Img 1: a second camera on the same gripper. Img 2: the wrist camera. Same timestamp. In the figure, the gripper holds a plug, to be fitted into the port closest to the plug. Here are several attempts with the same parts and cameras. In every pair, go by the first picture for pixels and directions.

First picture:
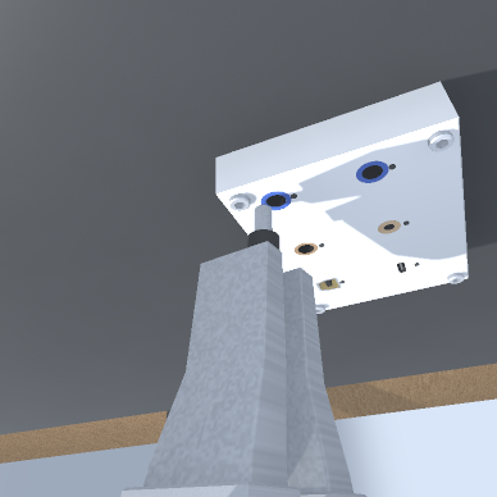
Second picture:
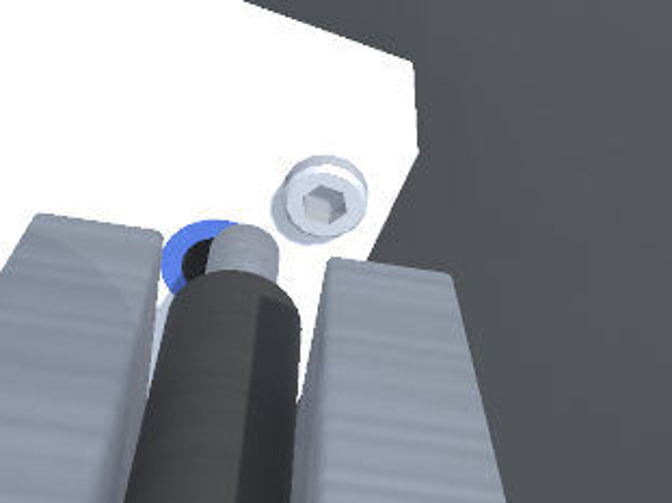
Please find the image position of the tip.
[263, 207]
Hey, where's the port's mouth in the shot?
[276, 201]
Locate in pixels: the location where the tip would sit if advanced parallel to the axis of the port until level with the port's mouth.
[262, 202]
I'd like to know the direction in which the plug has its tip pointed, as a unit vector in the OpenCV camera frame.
[0.00, -0.80, 0.59]

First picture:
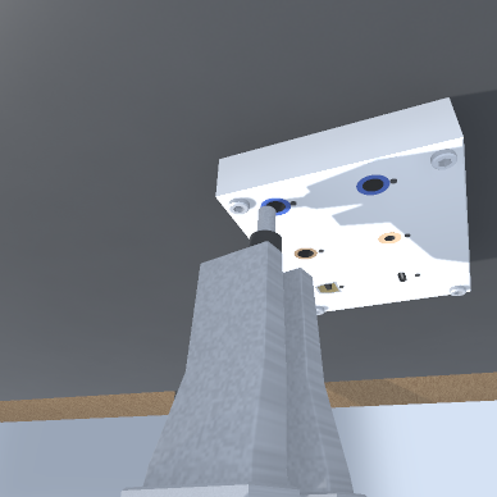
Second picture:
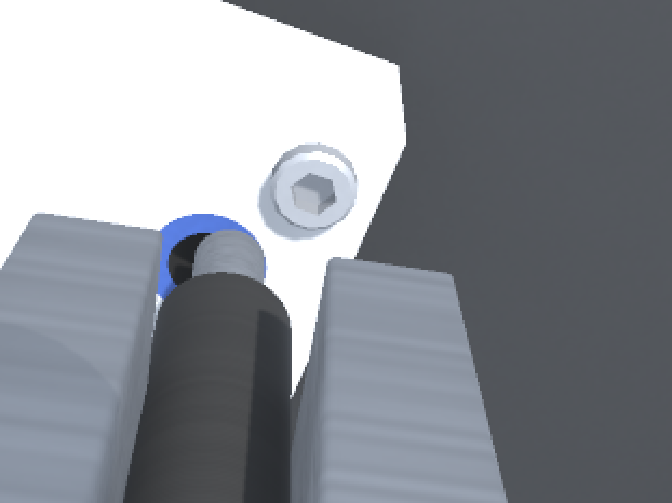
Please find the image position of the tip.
[267, 209]
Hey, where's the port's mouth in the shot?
[275, 206]
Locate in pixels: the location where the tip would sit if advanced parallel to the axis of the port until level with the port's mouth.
[267, 206]
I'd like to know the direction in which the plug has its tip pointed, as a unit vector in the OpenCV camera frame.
[0.05, -0.80, 0.60]
